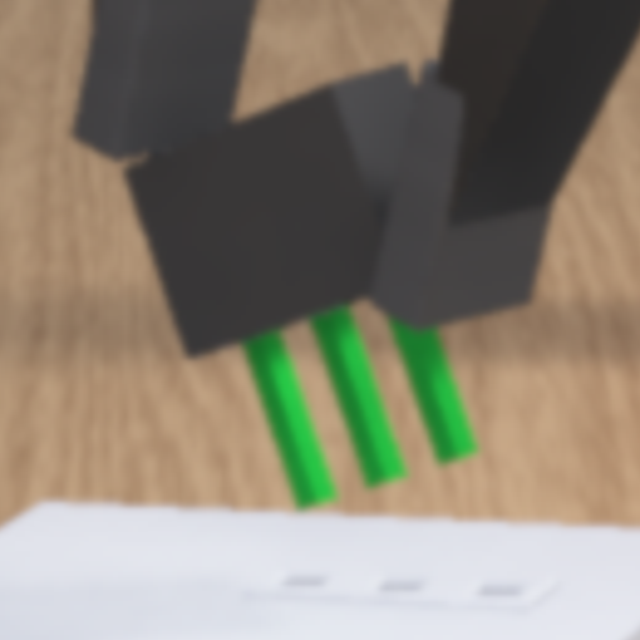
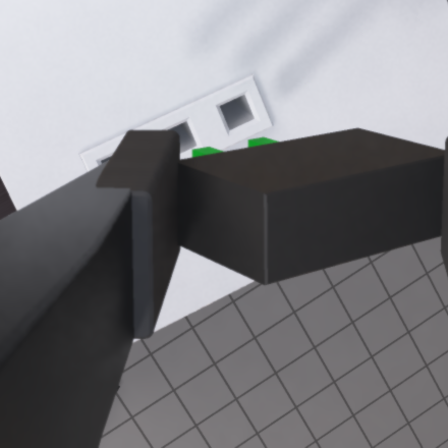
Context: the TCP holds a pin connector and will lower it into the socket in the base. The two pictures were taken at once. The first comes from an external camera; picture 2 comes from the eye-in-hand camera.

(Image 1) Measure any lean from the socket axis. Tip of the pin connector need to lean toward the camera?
No
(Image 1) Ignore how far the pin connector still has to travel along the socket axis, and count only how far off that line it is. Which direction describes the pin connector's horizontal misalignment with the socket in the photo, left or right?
Left
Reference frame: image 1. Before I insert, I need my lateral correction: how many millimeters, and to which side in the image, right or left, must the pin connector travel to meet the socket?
0.8 mm, right
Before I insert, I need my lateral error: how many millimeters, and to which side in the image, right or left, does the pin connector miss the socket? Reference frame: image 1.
0.8 mm, left
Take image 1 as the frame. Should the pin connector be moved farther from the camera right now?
No
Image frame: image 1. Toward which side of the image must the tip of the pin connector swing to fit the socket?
Left
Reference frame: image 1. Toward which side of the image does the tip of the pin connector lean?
Right
